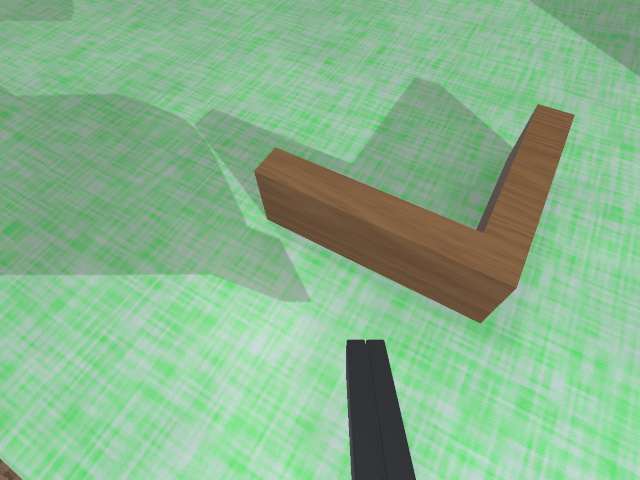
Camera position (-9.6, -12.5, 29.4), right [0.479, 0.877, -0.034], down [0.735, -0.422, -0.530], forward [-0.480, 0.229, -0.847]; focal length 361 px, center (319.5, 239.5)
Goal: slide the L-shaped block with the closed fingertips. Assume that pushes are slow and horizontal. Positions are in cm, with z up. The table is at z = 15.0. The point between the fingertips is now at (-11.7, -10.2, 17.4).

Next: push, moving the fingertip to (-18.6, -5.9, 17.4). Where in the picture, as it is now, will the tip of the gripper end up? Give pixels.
(363, 170)

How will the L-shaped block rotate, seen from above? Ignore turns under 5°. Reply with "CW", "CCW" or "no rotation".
CW

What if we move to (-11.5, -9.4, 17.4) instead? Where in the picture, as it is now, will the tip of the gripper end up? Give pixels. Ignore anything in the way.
(388, 352)
